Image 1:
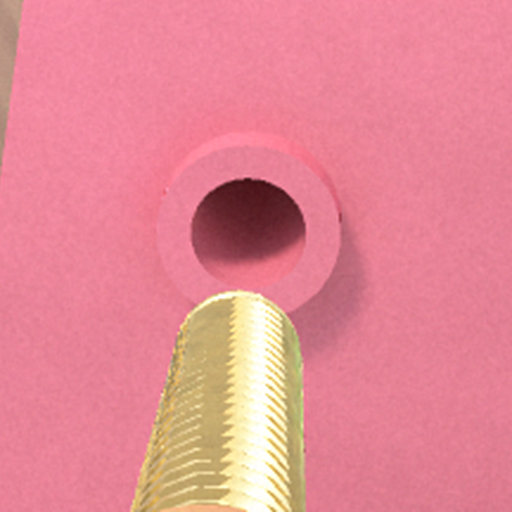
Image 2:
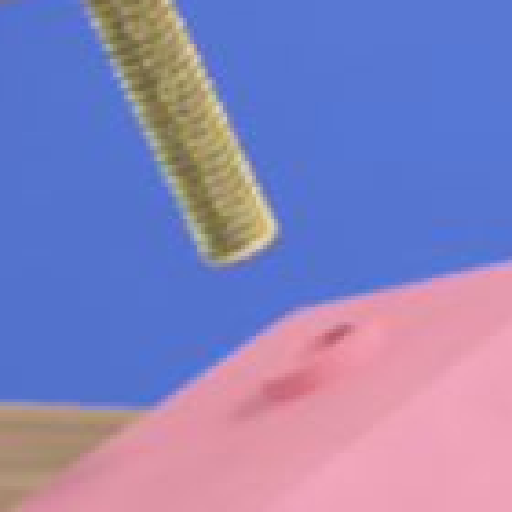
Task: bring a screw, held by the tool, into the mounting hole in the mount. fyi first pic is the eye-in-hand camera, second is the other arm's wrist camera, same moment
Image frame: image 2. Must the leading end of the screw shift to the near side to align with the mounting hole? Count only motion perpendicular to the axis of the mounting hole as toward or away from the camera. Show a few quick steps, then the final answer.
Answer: Image 2: tip at x=241, y=245, mounting hole at x=316, y=346
Image 1: tip at x=237, y=353, mounting hole at x=248, y=233
Let g be the gap along the axis, d the offset away from image 2's camera, and s the offset to the right in image 2
s ≈ -2.0 mm
In image 2 it looks 18.2 mm out along the axis: 0.98 g + 0.18 d = 18.2
In image 1 it looks 10.5 mm out along the axis: 0.43 g + 0.8 d - 0.42 s = 10.5
Solving: g = 18.1 mm, d = 2.3 mm
Final answer: yes
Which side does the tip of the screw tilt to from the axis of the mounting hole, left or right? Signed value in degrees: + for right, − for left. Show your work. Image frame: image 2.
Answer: Tip at x=241, y=245
30 mm back along its center line: x=155, y=62
If it were straight, that would be at x=136, y=65
The difference has a component of 18.5 px right
At about 7.14 px/mm, that's 18.5 / 7.14 = 2.6 mm
Its rear end leans asin(2.6 / 30) = 5° that way, so its tip points left
Final answer: -5
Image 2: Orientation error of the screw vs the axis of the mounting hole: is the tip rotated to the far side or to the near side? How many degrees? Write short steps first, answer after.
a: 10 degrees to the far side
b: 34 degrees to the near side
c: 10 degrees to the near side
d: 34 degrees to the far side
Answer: If it were straight, the screw would be seen about 82° from end-on
It's seen about 72° from end-on
Its rear end leans 82 - 72 = 10° to the near side, so its tip points to the far side
Final answer: a
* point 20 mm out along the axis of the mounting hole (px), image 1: x=232, y=333
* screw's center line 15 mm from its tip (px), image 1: x=230, y=418
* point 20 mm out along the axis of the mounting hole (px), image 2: x=247, y=229
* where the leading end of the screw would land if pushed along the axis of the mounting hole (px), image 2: x=302, y=351
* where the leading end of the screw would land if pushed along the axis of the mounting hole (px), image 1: x=250, y=260
